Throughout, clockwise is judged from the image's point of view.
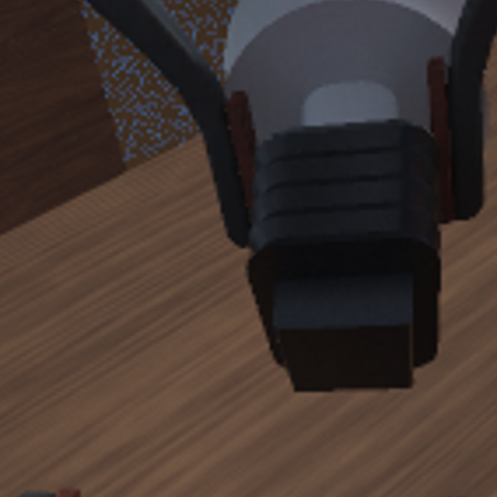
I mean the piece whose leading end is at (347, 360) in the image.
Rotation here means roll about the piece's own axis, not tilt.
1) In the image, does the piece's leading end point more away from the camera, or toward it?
Toward
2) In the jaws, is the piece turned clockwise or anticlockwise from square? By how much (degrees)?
4.9 deg clockwise
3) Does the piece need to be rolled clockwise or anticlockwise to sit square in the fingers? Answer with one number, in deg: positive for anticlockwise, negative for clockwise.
4.9
